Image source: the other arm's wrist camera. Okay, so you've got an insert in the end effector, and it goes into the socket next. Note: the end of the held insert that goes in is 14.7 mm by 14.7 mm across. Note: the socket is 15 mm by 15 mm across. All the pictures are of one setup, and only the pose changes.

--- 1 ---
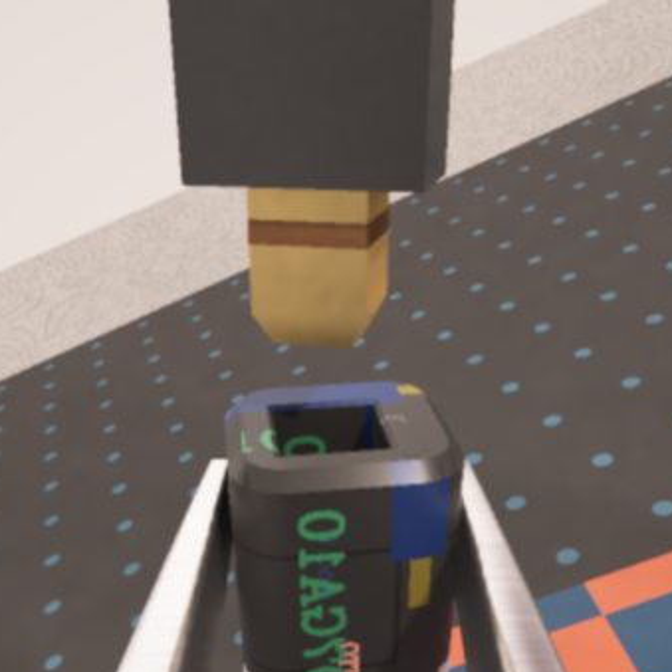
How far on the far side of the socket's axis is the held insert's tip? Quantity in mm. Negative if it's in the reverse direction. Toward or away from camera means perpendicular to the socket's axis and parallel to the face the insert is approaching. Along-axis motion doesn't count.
3
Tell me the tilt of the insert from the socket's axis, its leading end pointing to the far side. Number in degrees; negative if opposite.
-4
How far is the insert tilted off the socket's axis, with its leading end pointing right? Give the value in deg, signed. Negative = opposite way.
-1

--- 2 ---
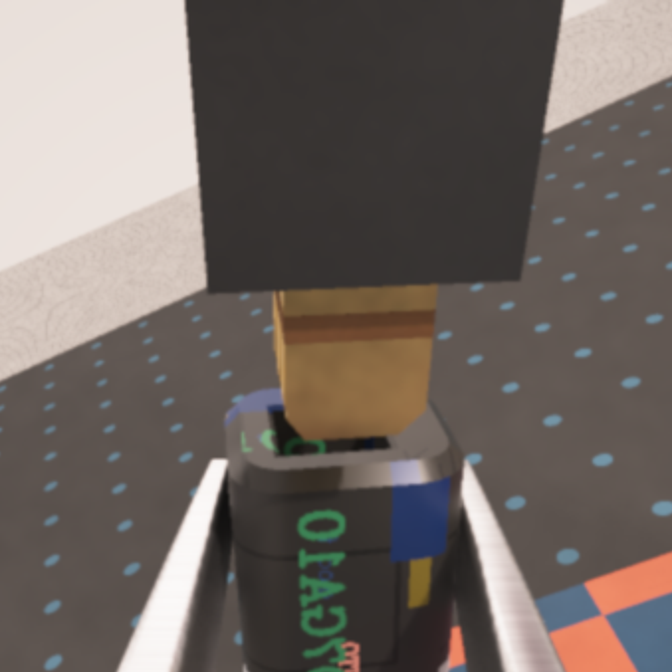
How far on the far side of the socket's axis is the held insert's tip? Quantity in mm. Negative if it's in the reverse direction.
-18
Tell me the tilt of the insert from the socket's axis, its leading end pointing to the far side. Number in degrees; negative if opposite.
7
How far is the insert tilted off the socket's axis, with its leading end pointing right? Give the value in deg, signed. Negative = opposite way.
-1

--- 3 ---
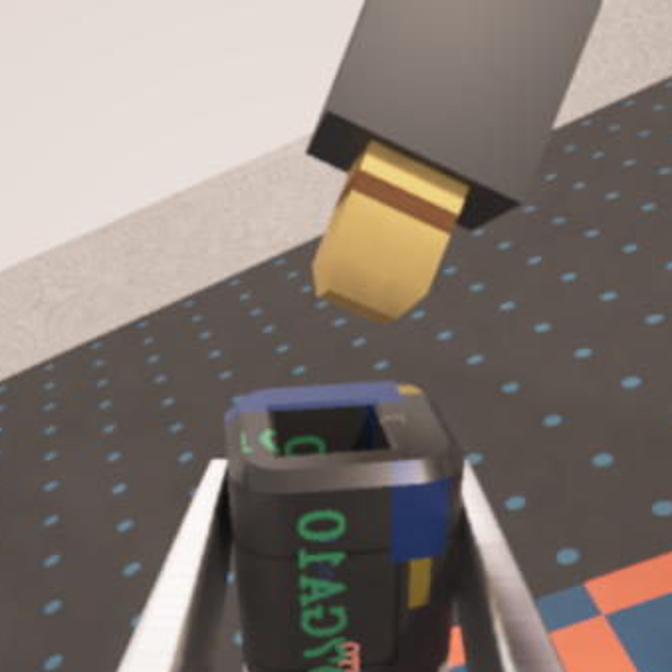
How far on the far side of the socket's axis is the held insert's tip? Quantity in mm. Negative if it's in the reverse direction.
12
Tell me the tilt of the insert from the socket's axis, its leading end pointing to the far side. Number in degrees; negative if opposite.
-27
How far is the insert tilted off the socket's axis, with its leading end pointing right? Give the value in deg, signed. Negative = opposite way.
-22

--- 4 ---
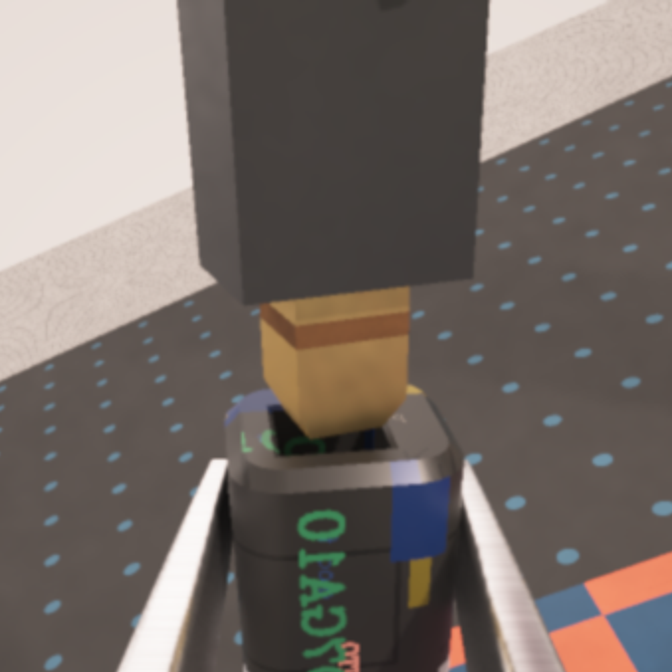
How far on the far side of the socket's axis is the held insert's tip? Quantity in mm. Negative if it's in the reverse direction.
-2
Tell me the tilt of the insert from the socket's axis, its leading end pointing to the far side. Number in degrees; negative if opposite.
-2
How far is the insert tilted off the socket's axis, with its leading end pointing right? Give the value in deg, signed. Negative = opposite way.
0

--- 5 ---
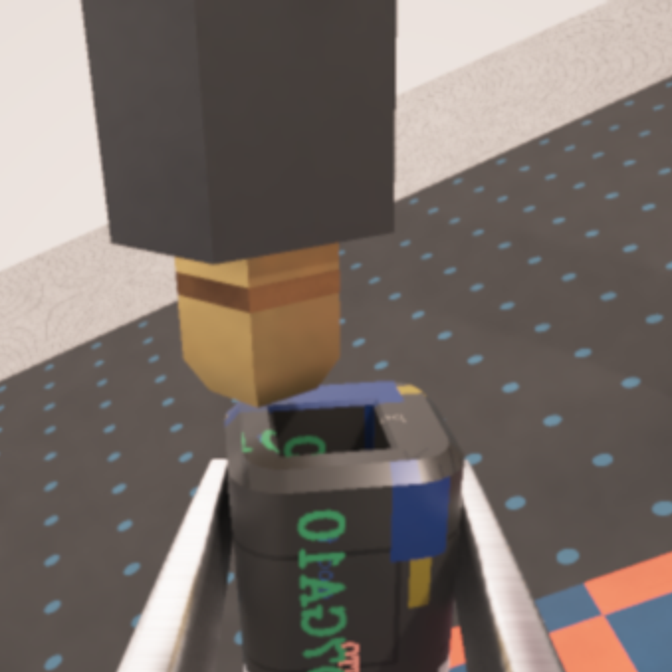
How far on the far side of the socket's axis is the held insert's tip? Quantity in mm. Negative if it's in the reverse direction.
0
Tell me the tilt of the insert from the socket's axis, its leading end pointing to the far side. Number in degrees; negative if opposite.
-5
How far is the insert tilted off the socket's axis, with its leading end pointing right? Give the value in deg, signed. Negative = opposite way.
0

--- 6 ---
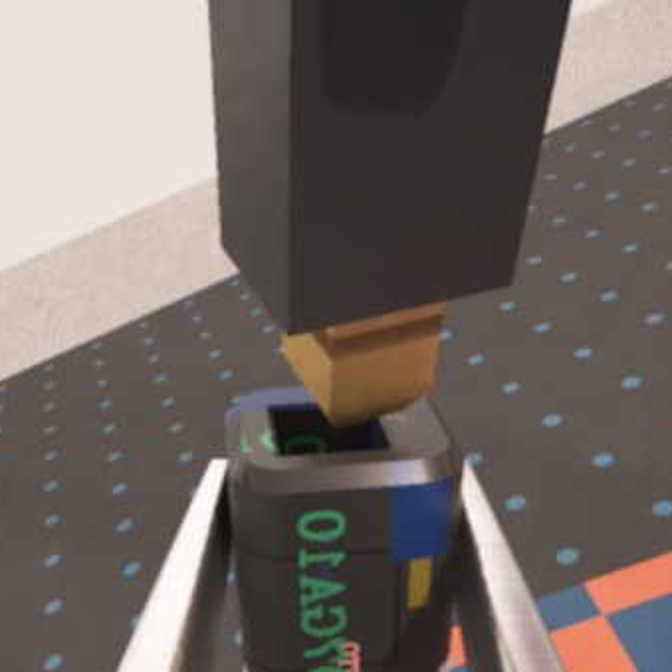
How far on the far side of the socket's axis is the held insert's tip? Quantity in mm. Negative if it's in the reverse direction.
0
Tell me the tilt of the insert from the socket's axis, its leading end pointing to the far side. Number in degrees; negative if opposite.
14
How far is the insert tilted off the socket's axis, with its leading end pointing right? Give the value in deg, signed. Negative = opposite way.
-3

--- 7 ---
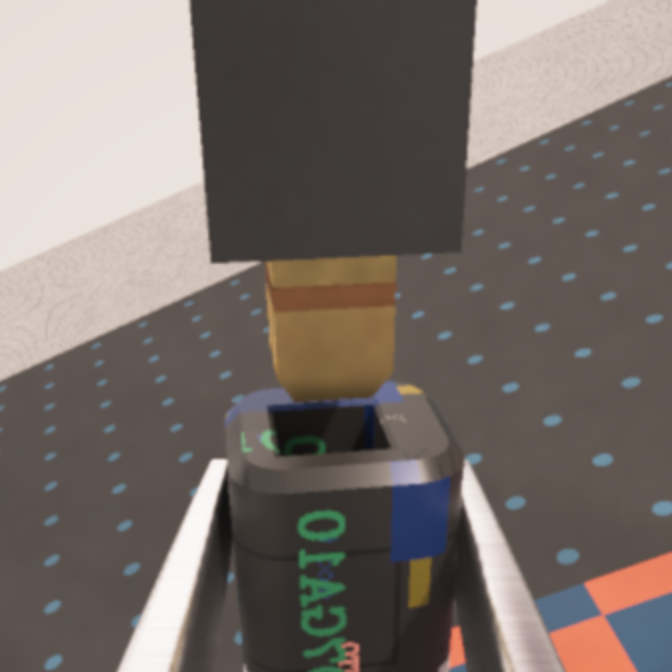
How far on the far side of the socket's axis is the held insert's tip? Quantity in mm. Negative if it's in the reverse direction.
0
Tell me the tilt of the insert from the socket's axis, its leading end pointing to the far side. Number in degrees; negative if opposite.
0
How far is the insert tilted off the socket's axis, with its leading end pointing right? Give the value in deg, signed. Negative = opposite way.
0

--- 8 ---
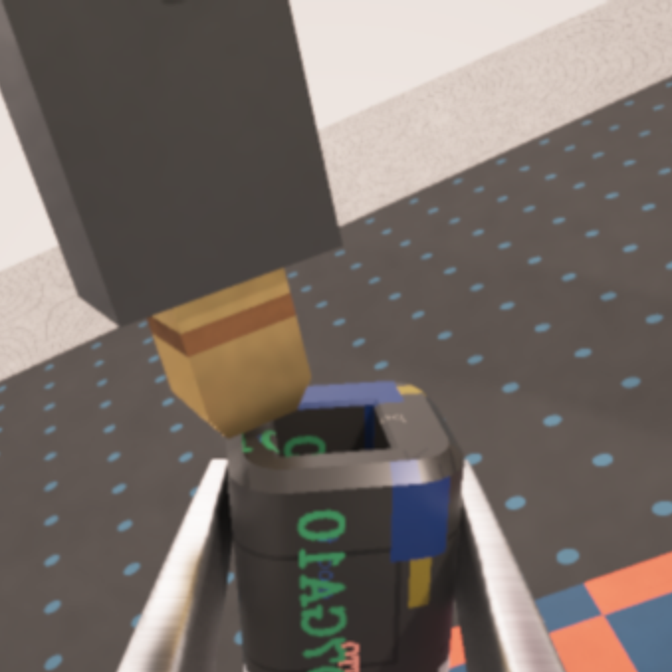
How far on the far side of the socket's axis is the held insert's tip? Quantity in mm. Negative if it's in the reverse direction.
0
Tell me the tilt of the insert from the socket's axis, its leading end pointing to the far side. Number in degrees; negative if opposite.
-1
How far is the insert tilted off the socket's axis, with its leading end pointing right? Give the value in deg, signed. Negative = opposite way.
12
